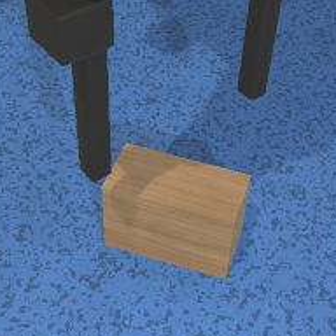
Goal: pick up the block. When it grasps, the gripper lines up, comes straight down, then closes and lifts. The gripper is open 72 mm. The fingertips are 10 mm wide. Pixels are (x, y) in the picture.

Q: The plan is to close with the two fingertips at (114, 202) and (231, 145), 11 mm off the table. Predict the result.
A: A finger hits the block on the way in.
